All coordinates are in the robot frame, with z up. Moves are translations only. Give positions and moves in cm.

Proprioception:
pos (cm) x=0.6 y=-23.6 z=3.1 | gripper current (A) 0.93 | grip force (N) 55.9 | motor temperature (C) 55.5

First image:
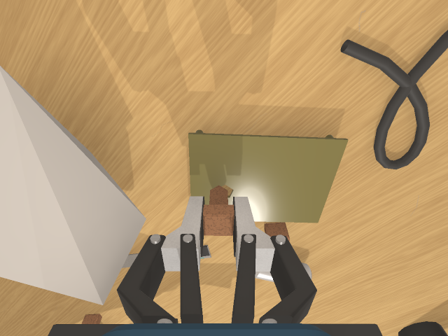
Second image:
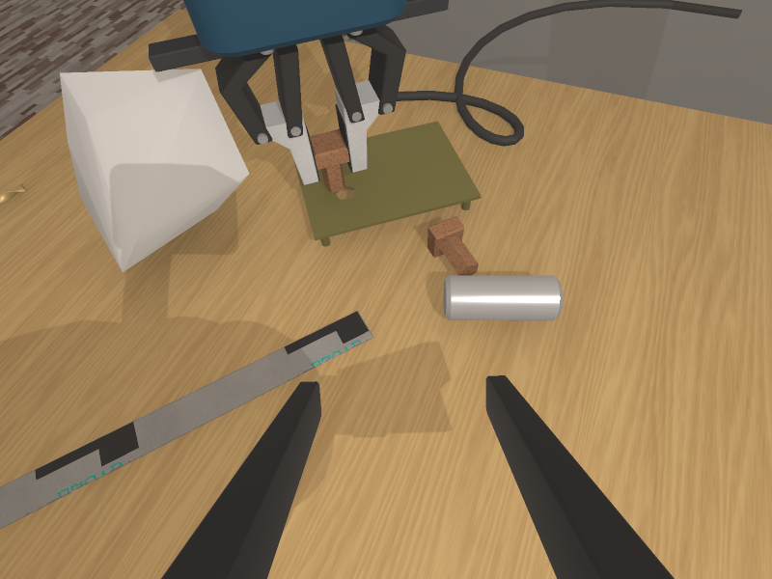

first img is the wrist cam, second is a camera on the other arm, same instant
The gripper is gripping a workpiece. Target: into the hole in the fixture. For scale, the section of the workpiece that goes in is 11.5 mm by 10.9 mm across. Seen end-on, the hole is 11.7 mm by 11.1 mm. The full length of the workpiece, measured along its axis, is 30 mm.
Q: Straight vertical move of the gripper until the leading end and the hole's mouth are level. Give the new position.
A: x=0.6 y=-23.6 z=2.7
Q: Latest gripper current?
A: 0.93 A
